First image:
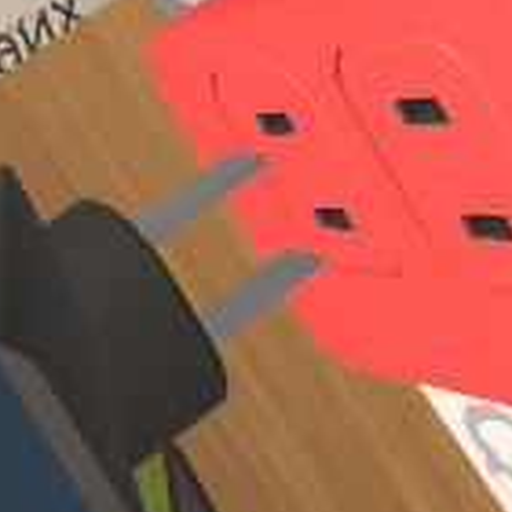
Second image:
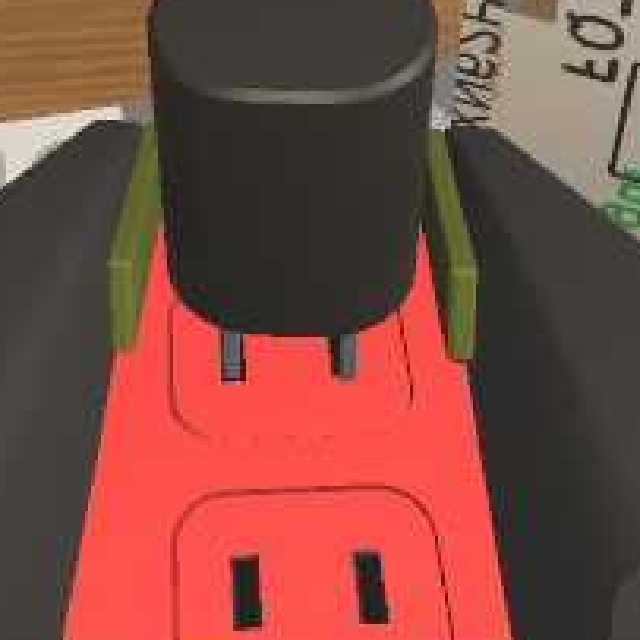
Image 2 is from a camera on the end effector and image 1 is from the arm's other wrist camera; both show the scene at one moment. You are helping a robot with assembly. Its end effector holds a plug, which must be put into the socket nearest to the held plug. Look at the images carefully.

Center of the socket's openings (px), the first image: x=303, y=171
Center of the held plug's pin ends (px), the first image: x=280, y=205
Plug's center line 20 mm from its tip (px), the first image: x=134, y=312
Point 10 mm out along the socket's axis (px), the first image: x=234, y=221
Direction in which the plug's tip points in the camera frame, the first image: [0.81, -0.55, 0.21]
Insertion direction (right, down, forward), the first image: [0.81, -0.54, 0.22]
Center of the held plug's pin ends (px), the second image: x=290, y=357
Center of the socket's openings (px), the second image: x=286, y=351
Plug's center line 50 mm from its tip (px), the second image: x=291, y=28
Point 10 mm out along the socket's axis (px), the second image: x=286, y=299
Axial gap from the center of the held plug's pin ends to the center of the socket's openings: 6.7 mm
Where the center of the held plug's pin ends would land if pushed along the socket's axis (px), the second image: x=289, y=390
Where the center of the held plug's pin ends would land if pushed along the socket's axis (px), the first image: x=327, y=171
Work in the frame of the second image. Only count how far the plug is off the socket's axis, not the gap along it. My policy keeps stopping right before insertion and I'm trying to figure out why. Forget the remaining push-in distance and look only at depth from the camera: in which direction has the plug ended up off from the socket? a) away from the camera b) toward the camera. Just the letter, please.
b
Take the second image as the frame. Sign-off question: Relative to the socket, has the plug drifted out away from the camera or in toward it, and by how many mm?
In toward the camera, 5.3 mm
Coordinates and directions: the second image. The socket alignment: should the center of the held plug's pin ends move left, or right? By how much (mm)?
Left, 0.4 mm
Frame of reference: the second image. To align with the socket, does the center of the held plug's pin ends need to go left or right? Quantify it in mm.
Left, 0.4 mm
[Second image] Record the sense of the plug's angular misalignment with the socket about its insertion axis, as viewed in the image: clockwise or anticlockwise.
clockwise
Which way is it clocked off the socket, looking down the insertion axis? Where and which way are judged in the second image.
Clockwise
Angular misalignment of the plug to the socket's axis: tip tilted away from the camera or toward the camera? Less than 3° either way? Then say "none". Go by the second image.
none
